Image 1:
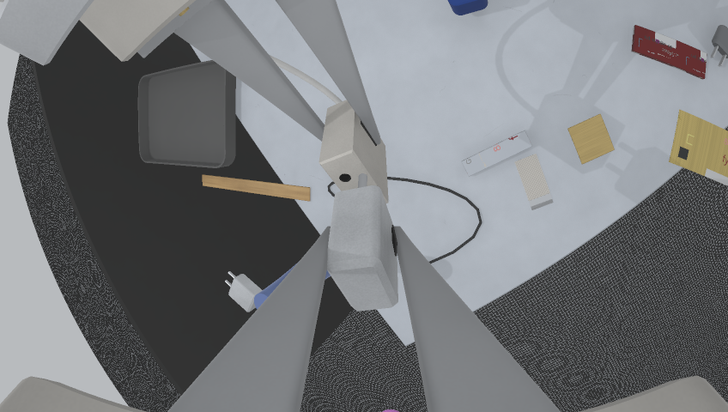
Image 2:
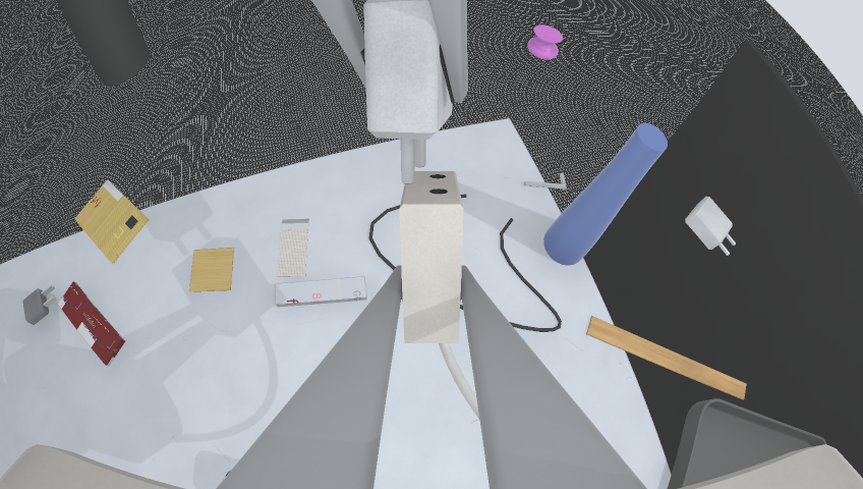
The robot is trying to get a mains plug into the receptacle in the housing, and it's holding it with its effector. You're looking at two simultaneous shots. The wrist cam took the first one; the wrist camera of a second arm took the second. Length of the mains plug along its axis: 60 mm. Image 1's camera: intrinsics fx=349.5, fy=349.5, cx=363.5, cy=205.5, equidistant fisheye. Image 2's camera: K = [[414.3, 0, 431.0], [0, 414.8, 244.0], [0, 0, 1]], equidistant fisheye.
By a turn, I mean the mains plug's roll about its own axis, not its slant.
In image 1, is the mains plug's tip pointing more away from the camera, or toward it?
Away

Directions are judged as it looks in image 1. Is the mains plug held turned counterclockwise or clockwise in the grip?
Counterclockwise

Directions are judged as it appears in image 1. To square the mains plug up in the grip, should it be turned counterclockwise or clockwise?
Clockwise
